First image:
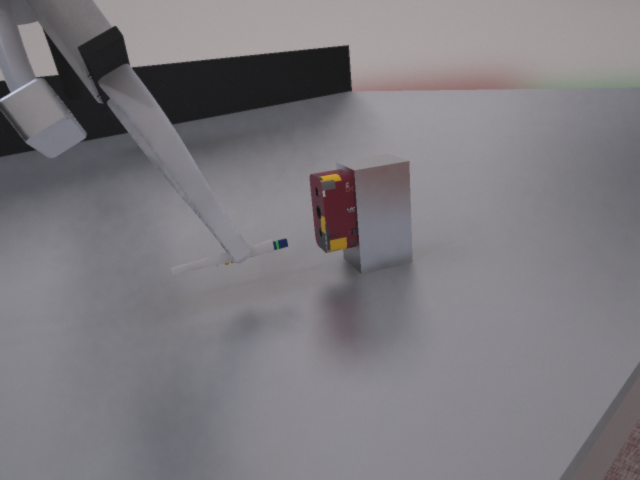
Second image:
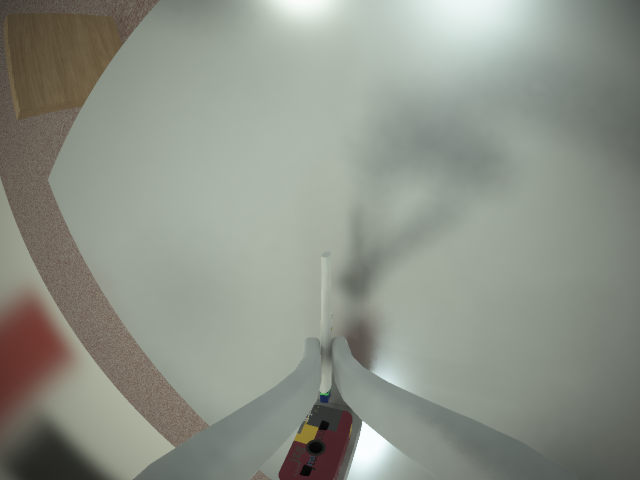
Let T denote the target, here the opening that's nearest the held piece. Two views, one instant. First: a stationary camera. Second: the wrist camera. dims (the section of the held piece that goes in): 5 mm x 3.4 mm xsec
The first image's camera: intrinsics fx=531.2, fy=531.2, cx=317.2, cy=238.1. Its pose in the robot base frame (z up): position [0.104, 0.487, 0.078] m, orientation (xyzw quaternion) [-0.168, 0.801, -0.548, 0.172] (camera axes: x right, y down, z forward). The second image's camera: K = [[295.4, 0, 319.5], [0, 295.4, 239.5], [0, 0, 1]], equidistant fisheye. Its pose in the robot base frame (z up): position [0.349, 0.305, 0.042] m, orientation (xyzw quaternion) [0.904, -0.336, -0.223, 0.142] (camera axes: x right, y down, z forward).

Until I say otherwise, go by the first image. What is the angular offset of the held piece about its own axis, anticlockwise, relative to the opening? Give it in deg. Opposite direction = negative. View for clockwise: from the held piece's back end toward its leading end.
0
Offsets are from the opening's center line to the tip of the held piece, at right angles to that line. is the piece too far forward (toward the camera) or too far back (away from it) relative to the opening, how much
too far back, 0.8 mm
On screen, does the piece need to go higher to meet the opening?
Yes
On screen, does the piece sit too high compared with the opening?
No
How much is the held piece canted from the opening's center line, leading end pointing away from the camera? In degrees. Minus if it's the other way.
-1
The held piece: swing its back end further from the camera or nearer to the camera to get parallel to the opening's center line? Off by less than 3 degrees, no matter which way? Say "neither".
neither
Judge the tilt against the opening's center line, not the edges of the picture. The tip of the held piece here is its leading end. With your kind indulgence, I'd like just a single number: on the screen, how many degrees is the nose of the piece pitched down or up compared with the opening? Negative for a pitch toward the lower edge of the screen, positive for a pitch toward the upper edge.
+3°
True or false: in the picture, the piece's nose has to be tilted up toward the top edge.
False
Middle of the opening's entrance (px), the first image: (320, 232)
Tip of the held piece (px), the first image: (286, 242)
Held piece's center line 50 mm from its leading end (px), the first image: (201, 264)
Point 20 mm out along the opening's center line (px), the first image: (288, 239)
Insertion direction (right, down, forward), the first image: [0.94, -0.19, 0.28]
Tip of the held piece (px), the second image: (325, 398)
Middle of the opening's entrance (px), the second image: (324, 425)
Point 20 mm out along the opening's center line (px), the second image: (323, 403)
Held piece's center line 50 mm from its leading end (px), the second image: (326, 301)
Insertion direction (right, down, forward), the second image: [0.02, 0.91, 0.42]
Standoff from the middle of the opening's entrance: 20.8 mm
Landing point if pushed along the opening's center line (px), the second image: (325, 422)
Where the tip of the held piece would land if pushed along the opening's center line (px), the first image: (320, 235)
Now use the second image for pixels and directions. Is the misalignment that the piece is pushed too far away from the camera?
Yes
